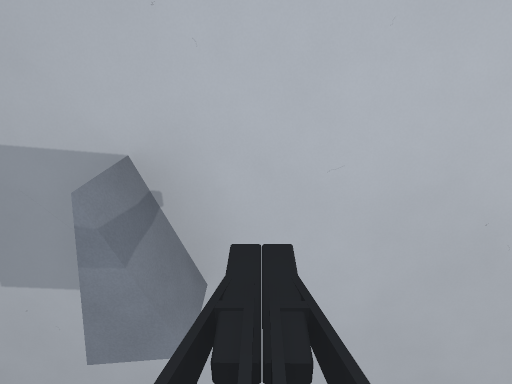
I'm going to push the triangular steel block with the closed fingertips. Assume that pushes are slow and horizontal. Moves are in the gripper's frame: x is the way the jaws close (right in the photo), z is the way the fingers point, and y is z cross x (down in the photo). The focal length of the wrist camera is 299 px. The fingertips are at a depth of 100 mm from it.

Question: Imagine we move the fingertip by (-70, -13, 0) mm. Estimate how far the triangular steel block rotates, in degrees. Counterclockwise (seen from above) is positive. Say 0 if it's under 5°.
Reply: 33

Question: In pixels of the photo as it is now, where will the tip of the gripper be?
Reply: (43, 218)

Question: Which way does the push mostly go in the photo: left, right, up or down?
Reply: left

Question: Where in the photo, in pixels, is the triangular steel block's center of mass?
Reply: (140, 277)

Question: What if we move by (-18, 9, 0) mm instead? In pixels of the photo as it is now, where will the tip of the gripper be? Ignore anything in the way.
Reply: (211, 273)

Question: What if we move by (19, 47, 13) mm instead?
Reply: (305, 325)
